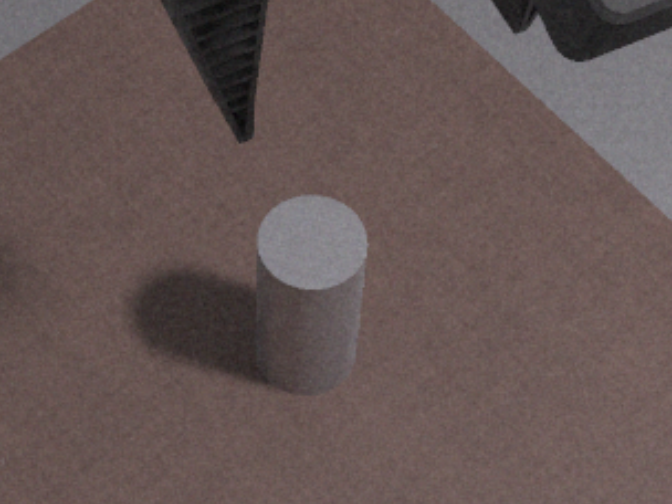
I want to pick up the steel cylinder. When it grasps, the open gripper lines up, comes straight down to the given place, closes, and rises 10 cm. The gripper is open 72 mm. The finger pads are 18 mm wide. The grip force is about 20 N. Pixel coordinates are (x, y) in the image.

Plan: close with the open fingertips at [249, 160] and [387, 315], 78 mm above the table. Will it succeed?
No.
